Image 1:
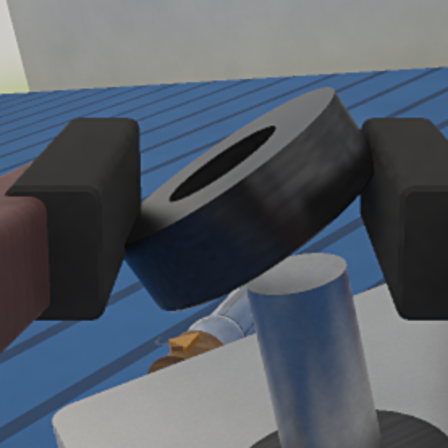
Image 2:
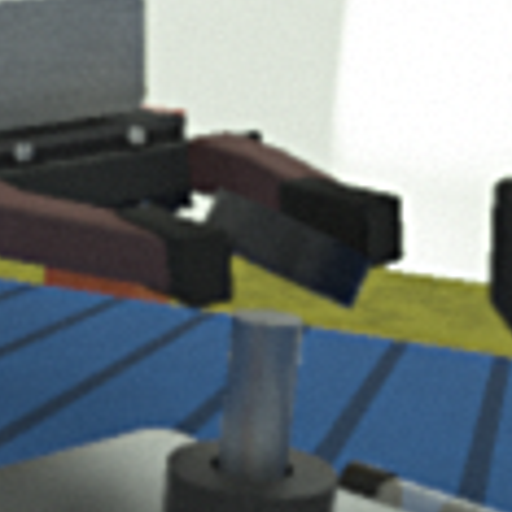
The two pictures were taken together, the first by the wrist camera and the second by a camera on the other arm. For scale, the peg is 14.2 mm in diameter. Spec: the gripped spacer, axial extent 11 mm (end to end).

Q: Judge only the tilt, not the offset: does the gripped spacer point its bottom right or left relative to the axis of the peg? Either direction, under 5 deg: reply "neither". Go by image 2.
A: Left
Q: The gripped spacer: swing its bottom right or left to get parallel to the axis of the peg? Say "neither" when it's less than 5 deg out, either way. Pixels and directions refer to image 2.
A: Right
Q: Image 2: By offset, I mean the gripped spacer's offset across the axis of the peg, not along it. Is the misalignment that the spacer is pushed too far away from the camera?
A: Yes
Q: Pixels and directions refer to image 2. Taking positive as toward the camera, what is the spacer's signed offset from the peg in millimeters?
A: -4 mm
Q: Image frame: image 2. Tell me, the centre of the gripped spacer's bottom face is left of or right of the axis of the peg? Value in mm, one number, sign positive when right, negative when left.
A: 0
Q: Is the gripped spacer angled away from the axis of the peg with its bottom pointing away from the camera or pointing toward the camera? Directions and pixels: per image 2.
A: Toward
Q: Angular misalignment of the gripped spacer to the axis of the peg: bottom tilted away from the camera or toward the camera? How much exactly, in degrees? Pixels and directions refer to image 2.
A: Toward, 11 deg
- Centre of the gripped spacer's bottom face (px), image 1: x=267, y=227
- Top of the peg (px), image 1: x=295, y=273
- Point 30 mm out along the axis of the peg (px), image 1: x=250, y=62
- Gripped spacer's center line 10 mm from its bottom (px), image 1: x=224, y=166
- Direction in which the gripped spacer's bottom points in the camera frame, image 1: [0.56, 0.82, 0.13]
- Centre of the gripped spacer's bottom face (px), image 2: x=272, y=272
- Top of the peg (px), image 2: x=267, y=317
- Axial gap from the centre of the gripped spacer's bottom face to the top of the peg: 8 mm
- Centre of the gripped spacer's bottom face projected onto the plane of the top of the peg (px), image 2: x=268, y=313
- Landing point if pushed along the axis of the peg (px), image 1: x=279, y=286
